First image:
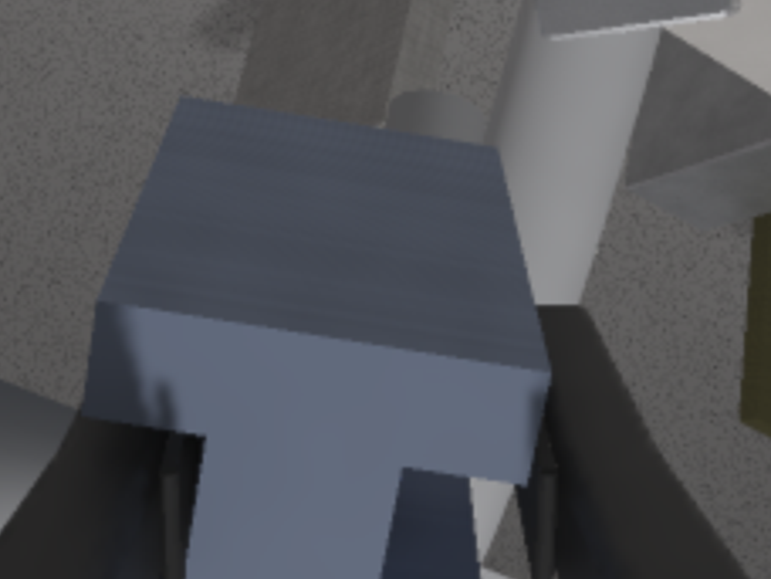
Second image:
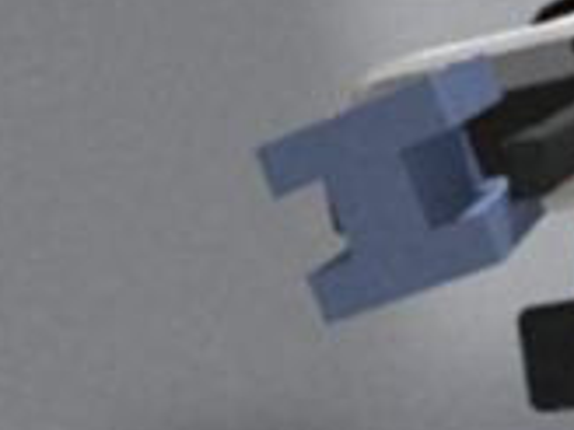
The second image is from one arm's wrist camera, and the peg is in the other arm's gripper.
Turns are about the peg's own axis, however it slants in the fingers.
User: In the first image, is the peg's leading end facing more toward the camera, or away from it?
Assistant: away

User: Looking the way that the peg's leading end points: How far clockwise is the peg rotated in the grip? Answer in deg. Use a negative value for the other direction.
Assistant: 9.6
